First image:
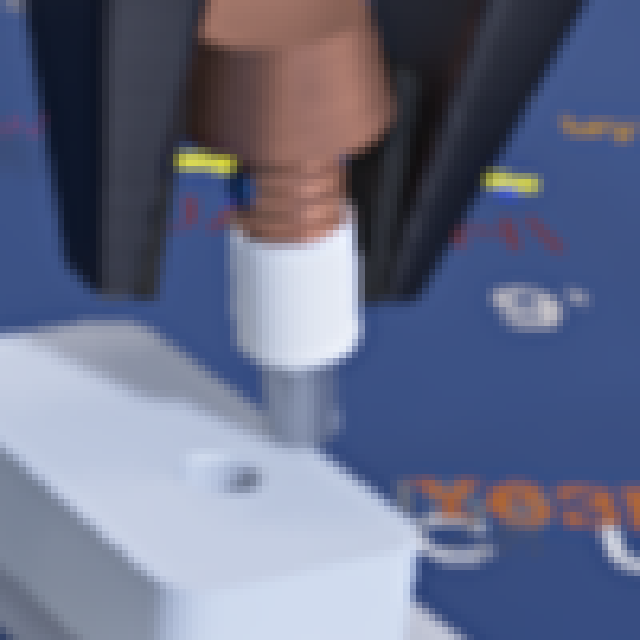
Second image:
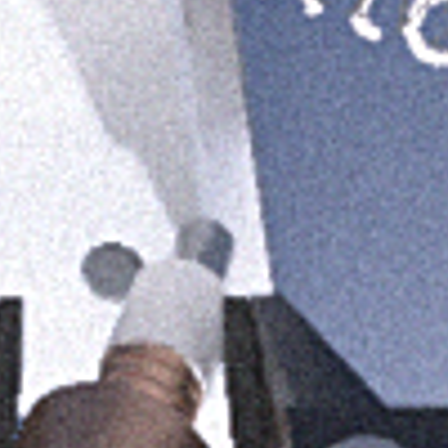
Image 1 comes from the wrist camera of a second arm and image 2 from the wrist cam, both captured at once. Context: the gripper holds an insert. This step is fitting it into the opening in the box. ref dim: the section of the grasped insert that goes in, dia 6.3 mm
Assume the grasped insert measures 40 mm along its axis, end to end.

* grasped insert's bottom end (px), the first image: [302, 430]
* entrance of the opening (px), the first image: [220, 473]
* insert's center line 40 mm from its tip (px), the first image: [276, 12]
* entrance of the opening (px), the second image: [113, 272]
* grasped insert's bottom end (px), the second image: [206, 241]
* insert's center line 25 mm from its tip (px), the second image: [139, 418]
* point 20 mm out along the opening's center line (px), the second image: [89, 402]
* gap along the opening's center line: 0.8 mm
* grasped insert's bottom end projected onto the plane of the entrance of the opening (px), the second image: [207, 236]
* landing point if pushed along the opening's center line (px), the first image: [301, 438]
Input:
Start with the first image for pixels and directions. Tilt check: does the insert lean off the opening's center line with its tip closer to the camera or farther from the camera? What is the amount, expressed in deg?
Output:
farther, 9°
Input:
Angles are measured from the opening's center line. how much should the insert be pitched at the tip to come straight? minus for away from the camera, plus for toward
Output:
+9°
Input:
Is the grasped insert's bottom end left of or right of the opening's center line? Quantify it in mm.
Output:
right, 6.6 mm
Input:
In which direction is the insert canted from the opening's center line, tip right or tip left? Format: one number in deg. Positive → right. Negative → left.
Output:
8
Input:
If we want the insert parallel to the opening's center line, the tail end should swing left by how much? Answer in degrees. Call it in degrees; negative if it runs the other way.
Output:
-8
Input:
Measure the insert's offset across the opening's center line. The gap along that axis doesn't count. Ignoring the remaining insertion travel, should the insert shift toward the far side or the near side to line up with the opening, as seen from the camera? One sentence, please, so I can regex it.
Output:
It should shift toward the near side.
